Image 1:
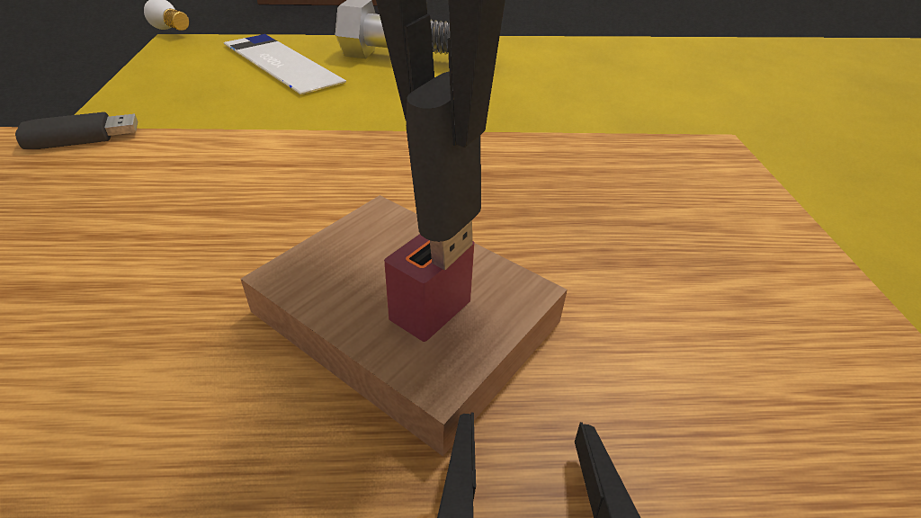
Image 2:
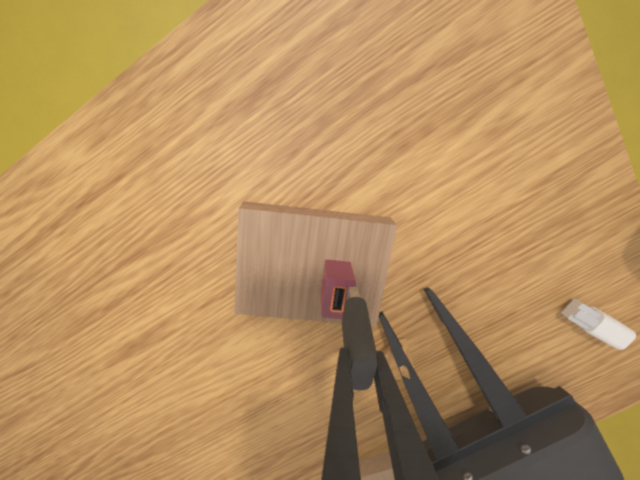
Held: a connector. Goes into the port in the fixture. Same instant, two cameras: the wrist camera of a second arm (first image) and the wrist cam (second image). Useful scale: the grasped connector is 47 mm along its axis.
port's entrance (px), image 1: [430, 251]
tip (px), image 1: [452, 253]
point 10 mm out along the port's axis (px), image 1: [430, 220]
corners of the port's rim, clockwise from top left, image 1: [408, 258], [438, 236], [451, 243], [422, 266]
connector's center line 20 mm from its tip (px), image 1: [448, 193]
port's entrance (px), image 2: [338, 299]
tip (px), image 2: [351, 297]
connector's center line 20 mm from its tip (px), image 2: [355, 325]
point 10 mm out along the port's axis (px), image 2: [340, 310]
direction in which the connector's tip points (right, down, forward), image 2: [0.00, -0.45, 0.89]
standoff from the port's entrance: 0.8 mm
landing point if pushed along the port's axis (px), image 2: [351, 296]
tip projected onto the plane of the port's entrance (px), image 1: [452, 256]
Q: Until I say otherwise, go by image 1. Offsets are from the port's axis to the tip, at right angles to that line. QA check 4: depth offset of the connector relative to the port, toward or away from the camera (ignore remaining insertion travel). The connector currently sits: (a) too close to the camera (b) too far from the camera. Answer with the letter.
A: a
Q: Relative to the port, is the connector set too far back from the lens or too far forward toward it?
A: Too far forward toward the lens, 2.0 mm.
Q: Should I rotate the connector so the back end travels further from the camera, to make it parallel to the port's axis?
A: yes
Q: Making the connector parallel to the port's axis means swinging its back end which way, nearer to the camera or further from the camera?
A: further
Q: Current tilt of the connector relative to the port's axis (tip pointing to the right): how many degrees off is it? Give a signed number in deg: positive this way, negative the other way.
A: 4
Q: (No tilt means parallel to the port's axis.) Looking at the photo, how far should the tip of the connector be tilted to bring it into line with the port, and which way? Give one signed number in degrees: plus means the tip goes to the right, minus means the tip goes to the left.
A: -4°
